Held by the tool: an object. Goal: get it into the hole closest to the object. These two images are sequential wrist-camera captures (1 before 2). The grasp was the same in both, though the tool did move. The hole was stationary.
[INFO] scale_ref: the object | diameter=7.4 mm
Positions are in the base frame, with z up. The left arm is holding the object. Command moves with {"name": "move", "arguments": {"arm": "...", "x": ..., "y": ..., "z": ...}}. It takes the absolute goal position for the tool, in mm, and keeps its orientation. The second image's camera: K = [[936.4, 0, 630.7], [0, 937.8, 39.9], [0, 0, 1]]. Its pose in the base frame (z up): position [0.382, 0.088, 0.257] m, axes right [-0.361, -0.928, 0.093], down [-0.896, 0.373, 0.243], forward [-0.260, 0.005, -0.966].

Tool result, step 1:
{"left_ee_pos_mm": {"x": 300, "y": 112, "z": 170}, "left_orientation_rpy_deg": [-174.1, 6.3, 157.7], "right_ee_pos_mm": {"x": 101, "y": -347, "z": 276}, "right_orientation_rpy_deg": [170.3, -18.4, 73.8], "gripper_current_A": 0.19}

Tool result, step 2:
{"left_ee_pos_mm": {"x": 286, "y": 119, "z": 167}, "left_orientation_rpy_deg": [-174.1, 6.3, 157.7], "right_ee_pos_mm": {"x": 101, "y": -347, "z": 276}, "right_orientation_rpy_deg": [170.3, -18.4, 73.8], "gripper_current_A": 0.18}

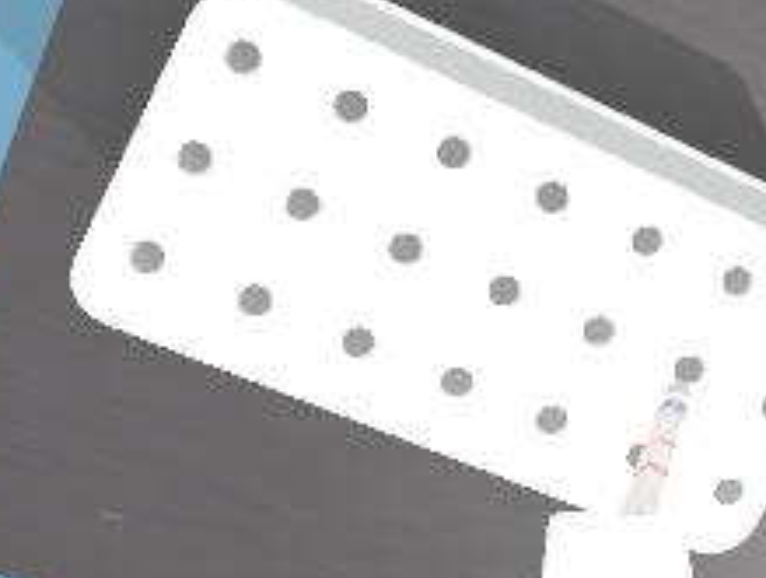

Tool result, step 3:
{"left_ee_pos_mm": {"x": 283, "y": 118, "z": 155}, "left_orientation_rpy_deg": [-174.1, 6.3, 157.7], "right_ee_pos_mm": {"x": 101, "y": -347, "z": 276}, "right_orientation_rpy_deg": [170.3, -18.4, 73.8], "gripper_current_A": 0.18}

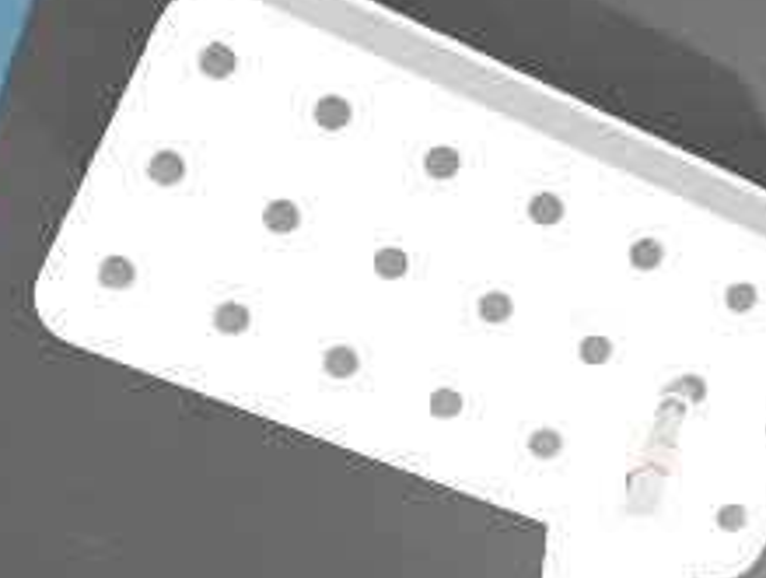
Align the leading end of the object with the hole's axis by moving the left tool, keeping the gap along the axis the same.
{"name": "move", "arguments": {"arm": "left", "x": 282, "y": 115, "z": 155}}
